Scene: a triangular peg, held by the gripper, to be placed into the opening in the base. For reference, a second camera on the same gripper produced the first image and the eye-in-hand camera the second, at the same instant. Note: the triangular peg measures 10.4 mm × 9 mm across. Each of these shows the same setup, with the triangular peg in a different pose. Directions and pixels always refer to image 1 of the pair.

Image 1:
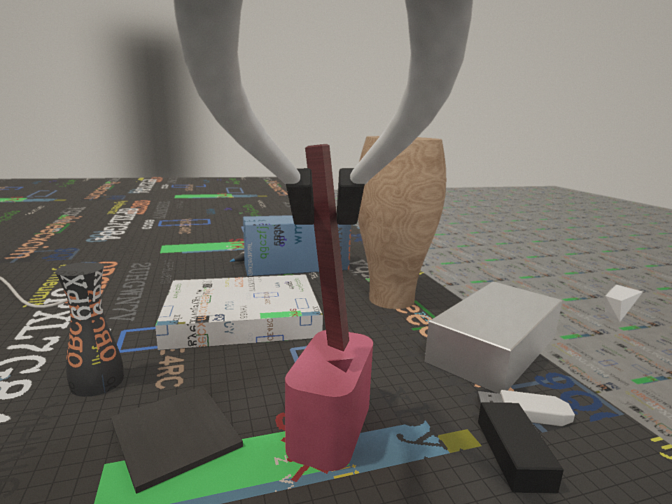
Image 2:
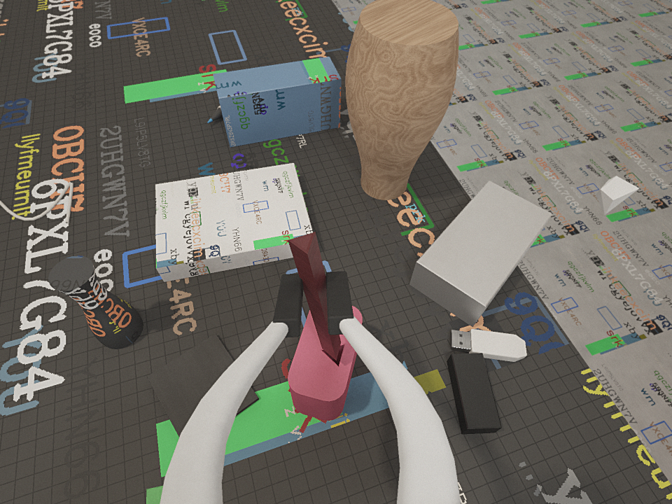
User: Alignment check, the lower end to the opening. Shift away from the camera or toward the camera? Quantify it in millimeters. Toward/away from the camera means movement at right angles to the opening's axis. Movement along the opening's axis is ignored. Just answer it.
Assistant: 2.9 mm away

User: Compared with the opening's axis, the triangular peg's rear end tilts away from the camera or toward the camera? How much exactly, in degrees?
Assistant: 3° away
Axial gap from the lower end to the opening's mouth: 10.0 mm

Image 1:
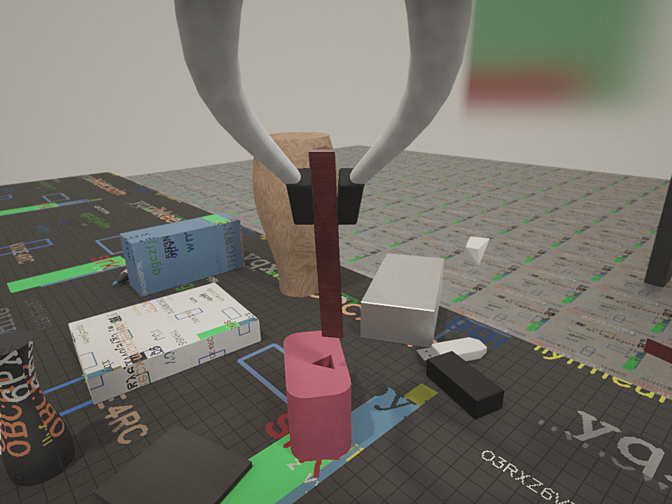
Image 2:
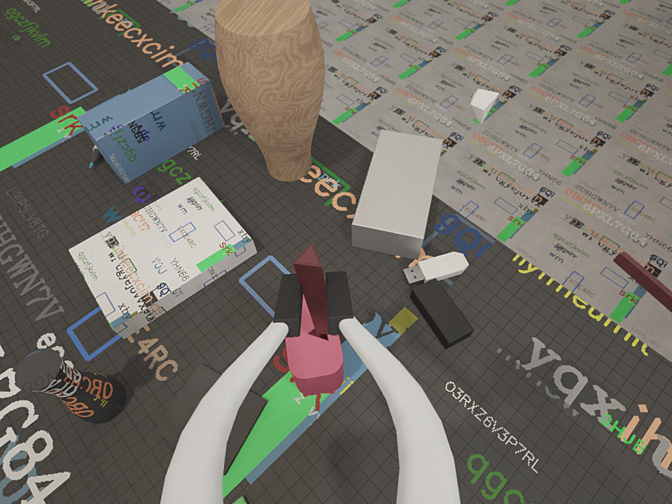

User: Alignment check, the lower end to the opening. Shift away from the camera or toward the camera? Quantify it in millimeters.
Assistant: 7.2 mm away

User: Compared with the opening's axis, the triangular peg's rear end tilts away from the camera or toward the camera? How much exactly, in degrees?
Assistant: 5° toward
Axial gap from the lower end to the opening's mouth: 20.3 mm

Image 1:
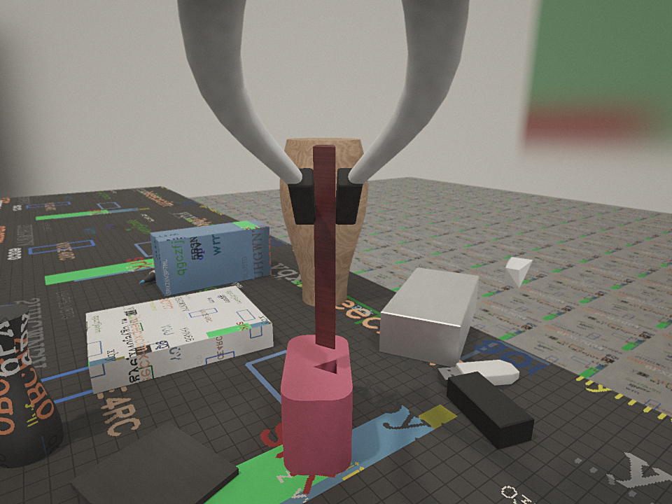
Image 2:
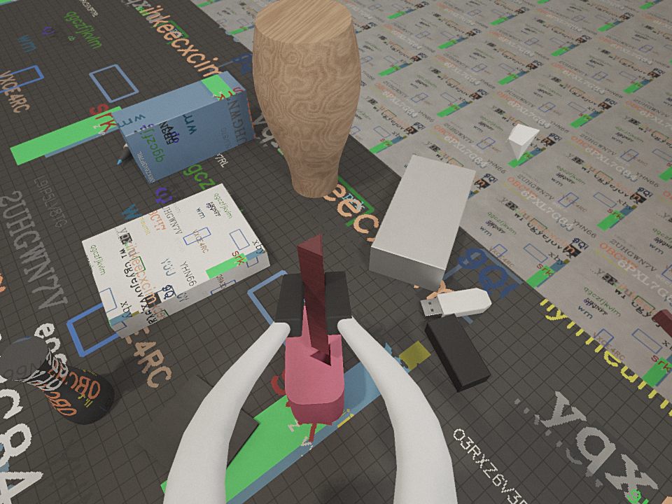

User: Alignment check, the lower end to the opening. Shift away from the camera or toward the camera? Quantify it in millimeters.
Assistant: 0.0 mm

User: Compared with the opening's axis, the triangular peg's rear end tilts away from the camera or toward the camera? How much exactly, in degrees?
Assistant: 0°
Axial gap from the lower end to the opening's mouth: 10.9 mm

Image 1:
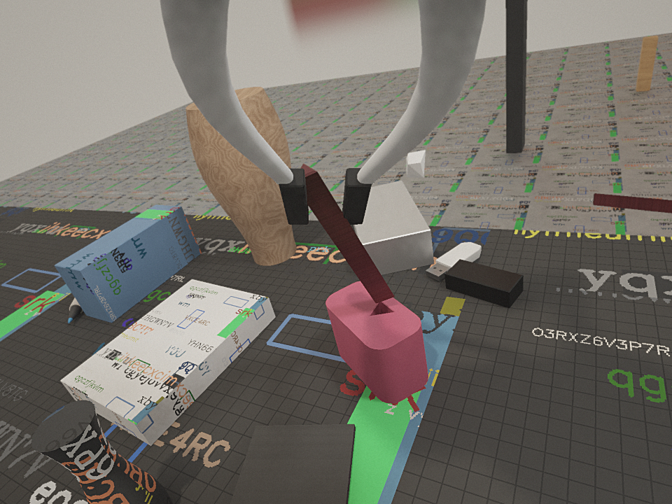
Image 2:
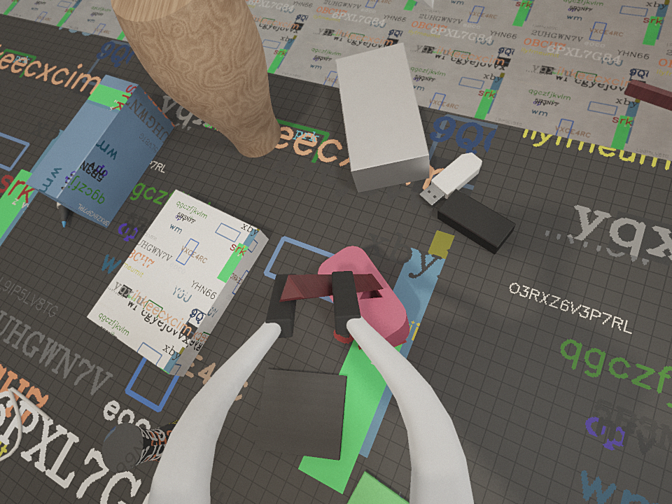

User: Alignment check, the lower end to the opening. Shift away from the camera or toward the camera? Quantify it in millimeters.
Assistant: 1.5 mm toward

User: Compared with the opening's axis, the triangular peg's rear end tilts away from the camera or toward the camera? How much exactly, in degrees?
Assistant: 17° toward
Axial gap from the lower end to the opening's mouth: 6.5 mm

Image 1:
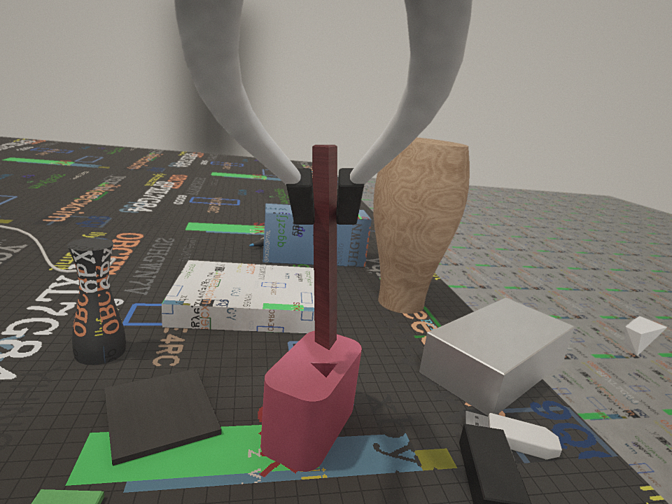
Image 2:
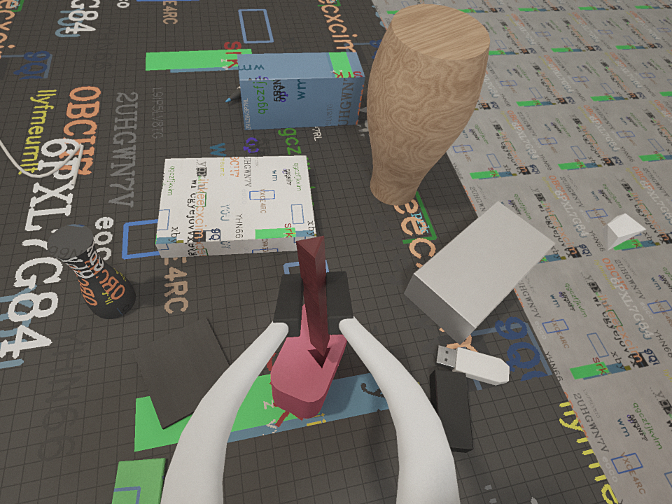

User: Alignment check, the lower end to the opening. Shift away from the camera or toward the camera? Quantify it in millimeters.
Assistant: 0.3 mm toward

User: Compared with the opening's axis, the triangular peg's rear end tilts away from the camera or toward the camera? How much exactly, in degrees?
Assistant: 2° away
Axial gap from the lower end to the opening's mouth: 11.7 mm

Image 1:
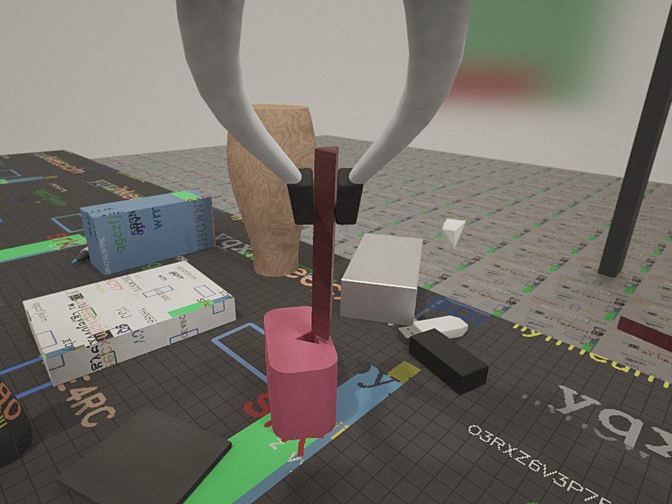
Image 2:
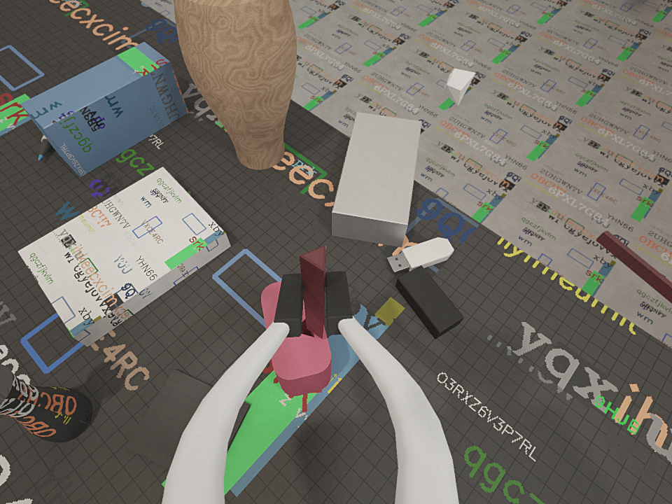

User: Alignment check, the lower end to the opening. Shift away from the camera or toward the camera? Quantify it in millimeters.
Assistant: 2.9 mm away

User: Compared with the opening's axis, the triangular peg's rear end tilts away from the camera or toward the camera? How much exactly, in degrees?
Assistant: 4° toward
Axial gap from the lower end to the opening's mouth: 3.0 mm
